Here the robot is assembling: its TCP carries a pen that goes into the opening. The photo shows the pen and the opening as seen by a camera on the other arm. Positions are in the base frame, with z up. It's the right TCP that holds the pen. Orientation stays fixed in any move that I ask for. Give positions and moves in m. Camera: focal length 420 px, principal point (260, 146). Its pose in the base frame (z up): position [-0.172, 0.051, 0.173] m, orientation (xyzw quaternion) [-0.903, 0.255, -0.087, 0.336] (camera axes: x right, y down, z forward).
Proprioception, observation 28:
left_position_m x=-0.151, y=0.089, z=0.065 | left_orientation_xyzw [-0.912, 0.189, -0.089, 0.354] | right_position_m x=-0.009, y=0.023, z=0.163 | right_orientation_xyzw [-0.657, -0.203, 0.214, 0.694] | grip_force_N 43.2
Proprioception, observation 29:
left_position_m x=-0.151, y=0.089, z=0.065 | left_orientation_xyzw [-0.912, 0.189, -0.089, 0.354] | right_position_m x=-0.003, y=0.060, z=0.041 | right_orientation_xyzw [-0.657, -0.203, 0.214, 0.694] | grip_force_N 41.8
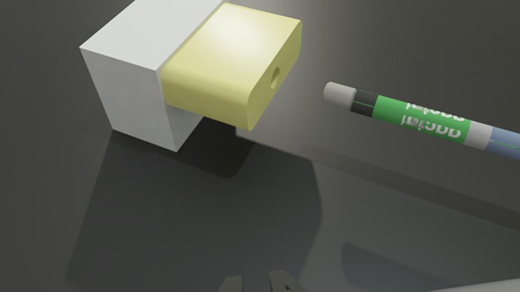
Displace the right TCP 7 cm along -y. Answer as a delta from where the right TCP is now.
x=0.000, y=-0.070, z=0.000
